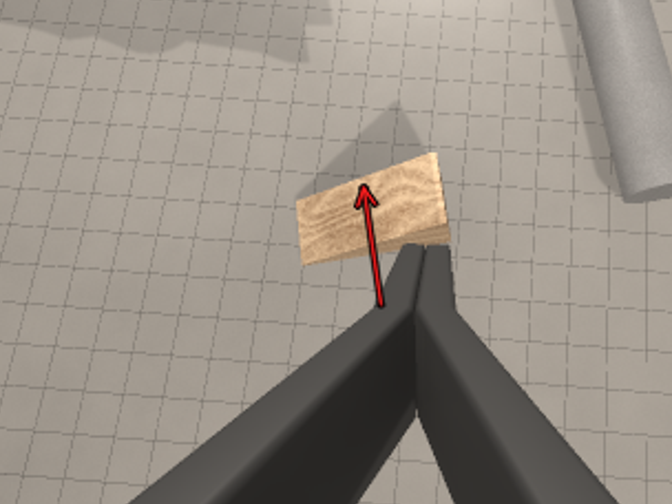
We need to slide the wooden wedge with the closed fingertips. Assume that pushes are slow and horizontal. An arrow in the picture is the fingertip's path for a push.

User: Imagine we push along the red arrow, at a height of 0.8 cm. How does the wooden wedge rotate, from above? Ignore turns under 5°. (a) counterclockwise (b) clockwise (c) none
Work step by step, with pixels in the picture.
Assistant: The push goes from (381, 304) to (363, 187).
In the picture, it goes mostly up.
The center of mass is at (390, 211).
The push's line passes left of the center of mass.
Pushing up, left of the center of mass, turns it clockwise.
Answer: b
